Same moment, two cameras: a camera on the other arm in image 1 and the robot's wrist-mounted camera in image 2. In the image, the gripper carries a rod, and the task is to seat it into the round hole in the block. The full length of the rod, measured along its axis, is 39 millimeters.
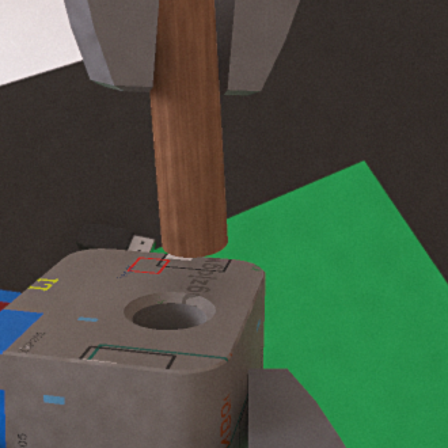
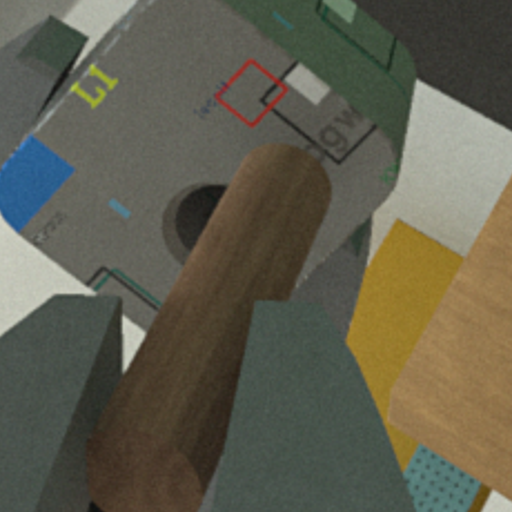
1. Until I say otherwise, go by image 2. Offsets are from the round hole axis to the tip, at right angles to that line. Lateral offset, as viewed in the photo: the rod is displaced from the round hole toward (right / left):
Right
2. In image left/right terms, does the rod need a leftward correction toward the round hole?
Yes
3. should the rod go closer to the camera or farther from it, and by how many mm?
farther from the camera, 12.3 mm
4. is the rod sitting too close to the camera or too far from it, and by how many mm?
too close to the camera, 12.3 mm
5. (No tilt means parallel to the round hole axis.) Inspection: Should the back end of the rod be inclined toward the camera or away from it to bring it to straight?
The back end should be inclined 6° toward the camera.
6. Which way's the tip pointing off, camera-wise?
Toward the camera.
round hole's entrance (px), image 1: (169, 310)
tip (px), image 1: (195, 242)
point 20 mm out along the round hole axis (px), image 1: (170, 172)
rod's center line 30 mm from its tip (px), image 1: (182, 56)
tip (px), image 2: (285, 185)
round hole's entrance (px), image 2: (218, 231)
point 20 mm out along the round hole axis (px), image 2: (171, 350)
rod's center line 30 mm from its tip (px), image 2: (181, 395)
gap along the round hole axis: 5.5 mm
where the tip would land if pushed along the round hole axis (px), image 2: (294, 157)
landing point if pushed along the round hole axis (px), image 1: (194, 276)
